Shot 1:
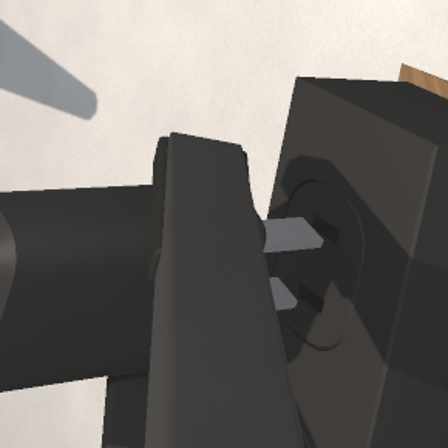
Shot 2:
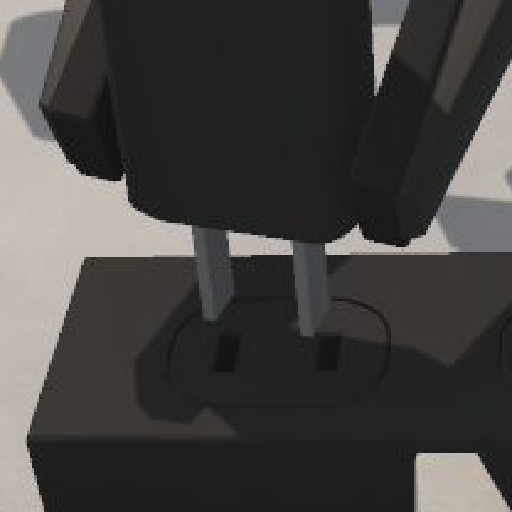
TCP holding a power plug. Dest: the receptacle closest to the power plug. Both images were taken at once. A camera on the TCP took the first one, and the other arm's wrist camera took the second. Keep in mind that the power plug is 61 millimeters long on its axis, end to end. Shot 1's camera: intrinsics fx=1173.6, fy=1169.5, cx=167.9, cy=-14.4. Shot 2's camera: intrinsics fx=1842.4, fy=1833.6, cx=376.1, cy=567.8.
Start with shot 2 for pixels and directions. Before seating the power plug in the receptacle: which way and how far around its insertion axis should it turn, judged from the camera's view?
counterclockwise 15°
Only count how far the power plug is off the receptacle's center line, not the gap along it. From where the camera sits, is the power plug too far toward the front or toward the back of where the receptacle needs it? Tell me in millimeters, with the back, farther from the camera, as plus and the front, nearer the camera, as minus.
+1.4 mm
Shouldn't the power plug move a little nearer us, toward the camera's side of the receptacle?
Yes
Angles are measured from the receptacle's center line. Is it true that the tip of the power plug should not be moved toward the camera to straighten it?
Yes
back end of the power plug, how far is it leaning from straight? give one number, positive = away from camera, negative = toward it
+2°
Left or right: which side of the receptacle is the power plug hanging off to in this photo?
left
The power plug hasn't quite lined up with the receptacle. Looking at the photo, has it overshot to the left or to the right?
It has overshot to the left.
